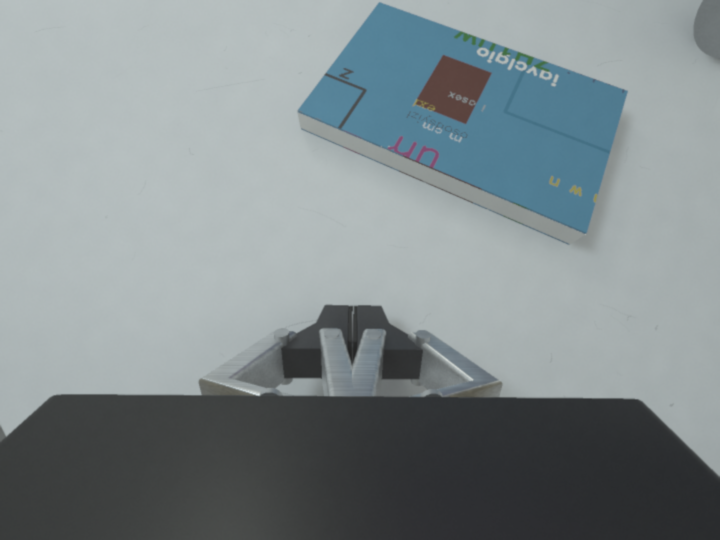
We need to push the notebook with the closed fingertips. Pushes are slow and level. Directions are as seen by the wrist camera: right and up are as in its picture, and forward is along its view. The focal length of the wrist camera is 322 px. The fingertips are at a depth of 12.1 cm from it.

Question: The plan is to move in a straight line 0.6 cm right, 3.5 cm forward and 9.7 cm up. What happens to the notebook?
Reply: It slides, and turns clockwise by about 20° (seen from above).

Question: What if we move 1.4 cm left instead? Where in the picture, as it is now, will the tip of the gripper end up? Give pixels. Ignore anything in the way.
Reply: (316, 318)
